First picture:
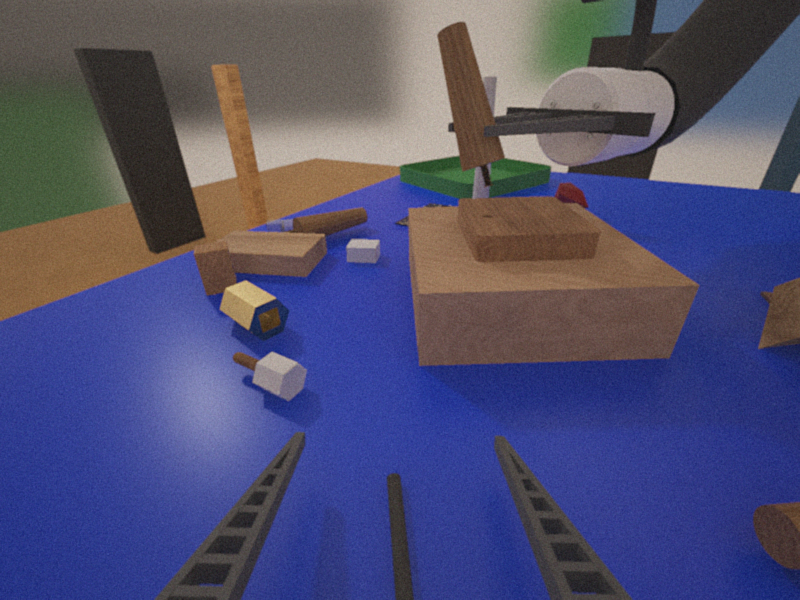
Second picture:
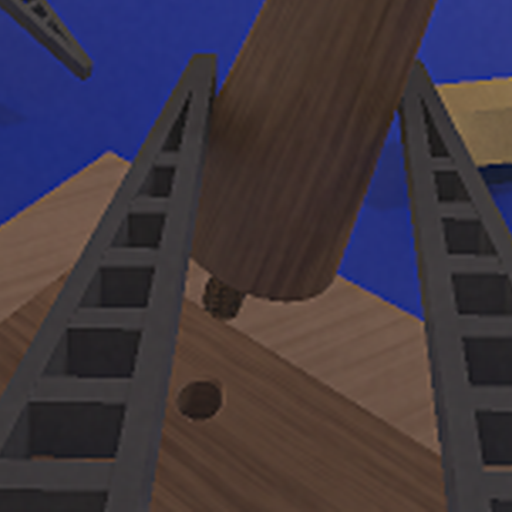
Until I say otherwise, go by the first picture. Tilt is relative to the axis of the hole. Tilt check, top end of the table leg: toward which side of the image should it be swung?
Right
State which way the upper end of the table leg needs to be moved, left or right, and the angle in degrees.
Right, 19 degrees
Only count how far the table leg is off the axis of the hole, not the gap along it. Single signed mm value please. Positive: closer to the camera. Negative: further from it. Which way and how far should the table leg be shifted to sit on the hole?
3.4
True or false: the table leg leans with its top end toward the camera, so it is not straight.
False
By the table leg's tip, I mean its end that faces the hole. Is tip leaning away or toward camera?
toward
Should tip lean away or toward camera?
away
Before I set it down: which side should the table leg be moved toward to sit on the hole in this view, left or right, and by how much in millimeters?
Right, 1.3 millimeters
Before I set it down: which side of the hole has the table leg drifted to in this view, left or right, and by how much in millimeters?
Left, 1.3 millimeters
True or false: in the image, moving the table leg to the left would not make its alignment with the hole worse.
False
